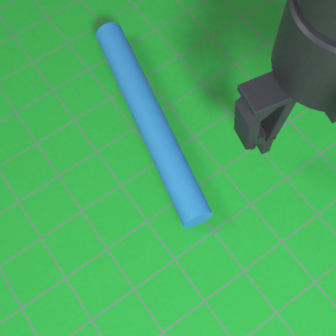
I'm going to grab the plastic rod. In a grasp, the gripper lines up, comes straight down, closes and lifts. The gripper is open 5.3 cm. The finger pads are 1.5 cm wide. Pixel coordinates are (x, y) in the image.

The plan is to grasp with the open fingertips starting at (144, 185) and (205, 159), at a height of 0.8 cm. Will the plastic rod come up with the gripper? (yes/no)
yes
